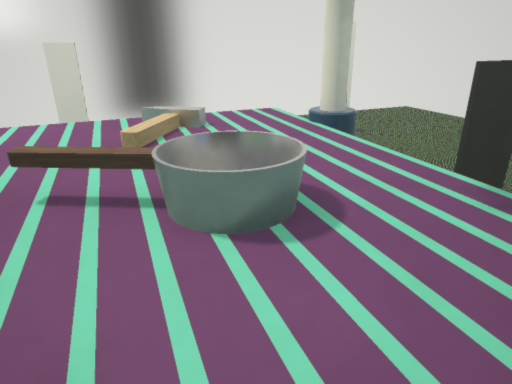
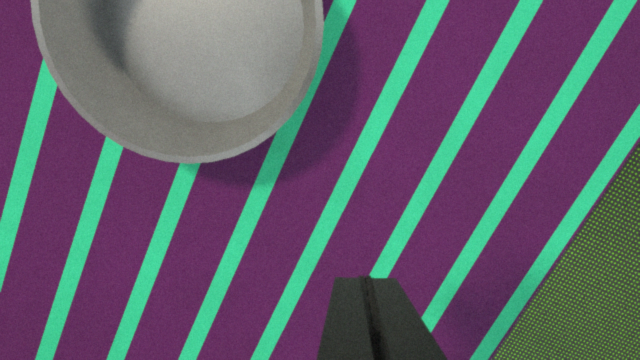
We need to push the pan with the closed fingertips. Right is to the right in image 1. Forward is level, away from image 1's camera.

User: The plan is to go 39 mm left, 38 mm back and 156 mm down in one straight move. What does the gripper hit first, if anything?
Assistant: The pan
